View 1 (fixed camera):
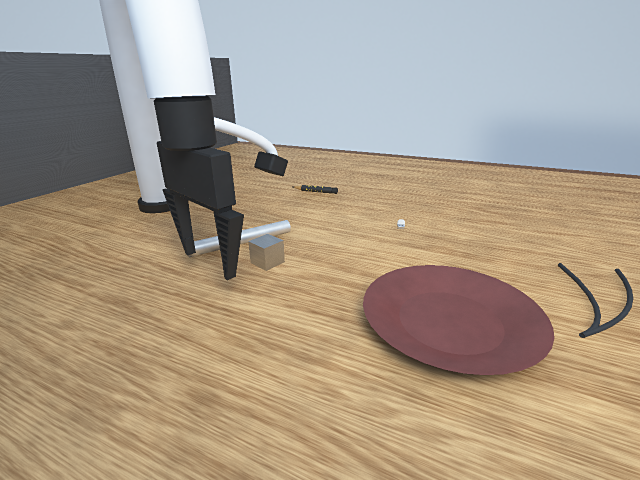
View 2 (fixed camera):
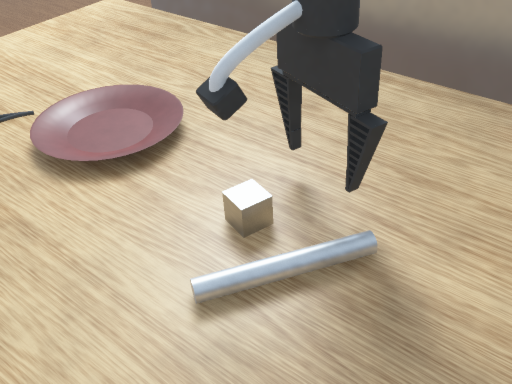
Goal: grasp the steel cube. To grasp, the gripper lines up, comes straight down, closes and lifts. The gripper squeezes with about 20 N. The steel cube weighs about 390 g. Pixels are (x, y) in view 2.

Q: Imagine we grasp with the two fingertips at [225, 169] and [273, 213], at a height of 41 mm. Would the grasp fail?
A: Yes
